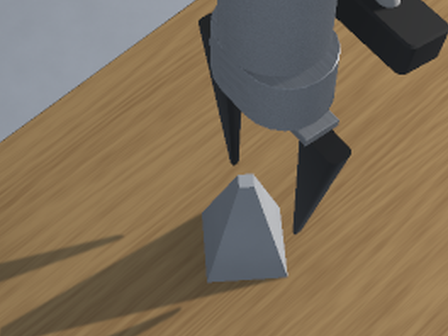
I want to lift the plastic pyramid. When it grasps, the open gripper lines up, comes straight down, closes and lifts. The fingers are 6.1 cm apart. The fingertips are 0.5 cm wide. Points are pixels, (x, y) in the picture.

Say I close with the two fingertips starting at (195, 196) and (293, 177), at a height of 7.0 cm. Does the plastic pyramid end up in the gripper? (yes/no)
yes
